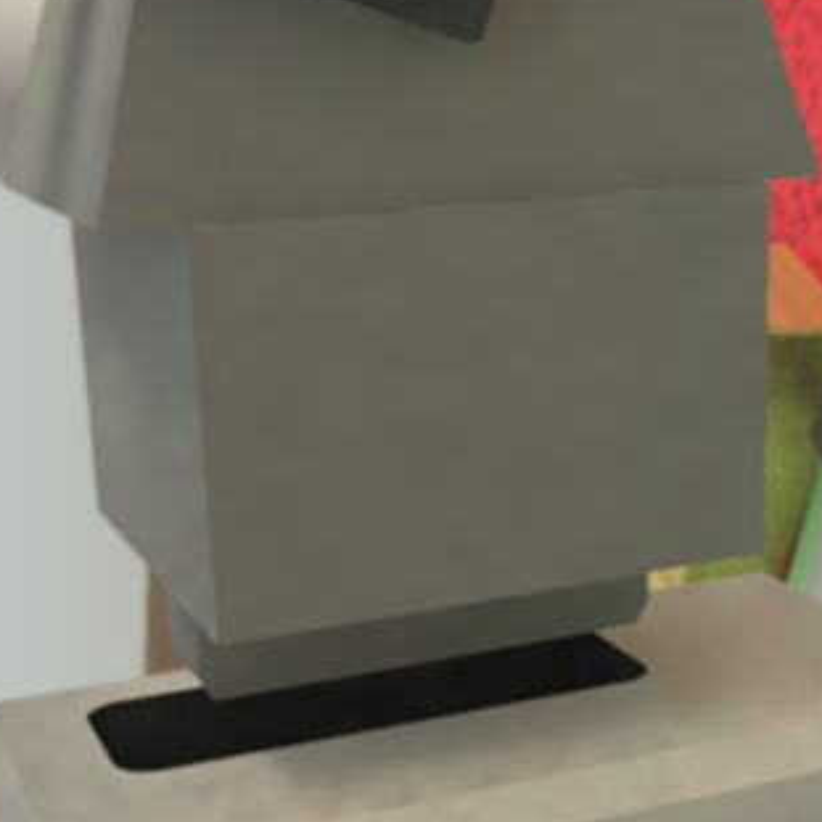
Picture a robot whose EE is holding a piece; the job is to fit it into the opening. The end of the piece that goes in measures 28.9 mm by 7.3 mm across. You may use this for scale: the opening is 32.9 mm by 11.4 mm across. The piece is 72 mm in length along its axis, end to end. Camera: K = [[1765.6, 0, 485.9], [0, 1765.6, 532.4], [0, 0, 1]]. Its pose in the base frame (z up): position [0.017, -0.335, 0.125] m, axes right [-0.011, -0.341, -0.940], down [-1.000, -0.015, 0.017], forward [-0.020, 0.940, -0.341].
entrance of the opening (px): [373, 691]
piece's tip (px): [415, 641]
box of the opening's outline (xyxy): [79, 620, 661, 779]
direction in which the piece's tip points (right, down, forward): [0.03, 0.96, 0.29]
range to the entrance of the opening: 10.6 cm
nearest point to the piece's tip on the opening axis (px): [372, 664]
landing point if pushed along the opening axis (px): [416, 667]

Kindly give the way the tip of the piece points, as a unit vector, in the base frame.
[-0.96, 0.25, -0.11]

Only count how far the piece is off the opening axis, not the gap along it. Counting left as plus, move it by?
2.7 mm

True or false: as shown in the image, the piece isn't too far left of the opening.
True

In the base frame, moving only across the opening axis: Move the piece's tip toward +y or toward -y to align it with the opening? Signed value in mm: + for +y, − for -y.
-2.6

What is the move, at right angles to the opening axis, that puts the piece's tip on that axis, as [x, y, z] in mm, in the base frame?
[-1.1, -2.6, 3.5]

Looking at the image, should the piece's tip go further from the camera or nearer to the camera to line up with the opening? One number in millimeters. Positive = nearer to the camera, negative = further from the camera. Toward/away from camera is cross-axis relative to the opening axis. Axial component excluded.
3.6

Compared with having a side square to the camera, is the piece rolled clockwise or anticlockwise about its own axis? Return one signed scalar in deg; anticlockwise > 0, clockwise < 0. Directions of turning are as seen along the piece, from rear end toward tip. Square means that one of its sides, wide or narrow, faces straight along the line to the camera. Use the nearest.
21

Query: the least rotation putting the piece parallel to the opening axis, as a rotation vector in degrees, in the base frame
[0, 0, 0]

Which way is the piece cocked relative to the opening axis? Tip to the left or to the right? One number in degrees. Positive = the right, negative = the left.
0

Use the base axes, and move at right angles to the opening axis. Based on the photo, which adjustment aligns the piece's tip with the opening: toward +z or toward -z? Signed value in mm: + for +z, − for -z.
3.5
